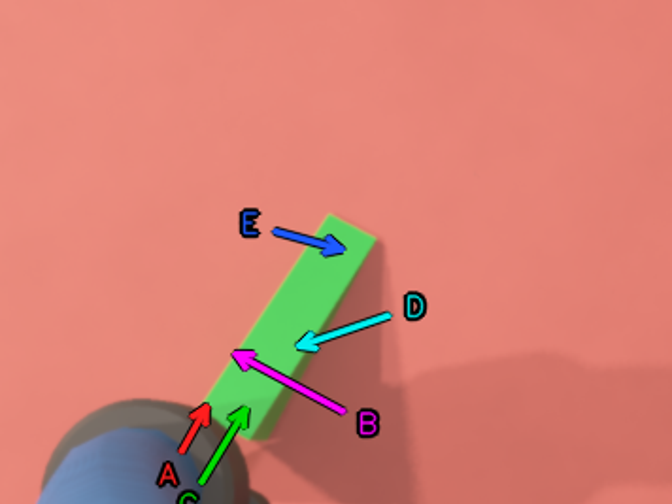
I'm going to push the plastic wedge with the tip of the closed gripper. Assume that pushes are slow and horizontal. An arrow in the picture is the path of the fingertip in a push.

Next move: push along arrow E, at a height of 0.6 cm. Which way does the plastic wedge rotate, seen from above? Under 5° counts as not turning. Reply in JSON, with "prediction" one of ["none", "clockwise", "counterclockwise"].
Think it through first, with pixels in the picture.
The push goes from (275, 231) to (341, 249).
In the picture, it goes mostly right.
The center of mass is at (277, 353).
The push's line passes above the center of mass.
Pushing right, above the center of mass, turns it clockwise.
Answer: {"prediction": "clockwise"}
